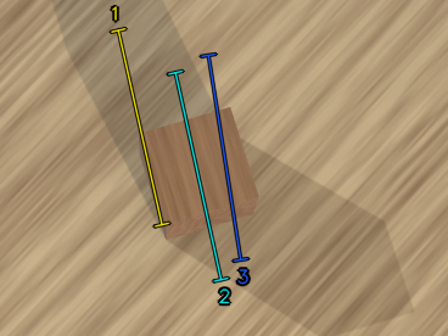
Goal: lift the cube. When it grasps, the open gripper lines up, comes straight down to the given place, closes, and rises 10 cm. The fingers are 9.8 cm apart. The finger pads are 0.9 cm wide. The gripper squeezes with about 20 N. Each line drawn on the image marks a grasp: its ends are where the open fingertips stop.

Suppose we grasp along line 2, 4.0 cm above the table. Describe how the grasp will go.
It's held firmly, and lifts cleanly.
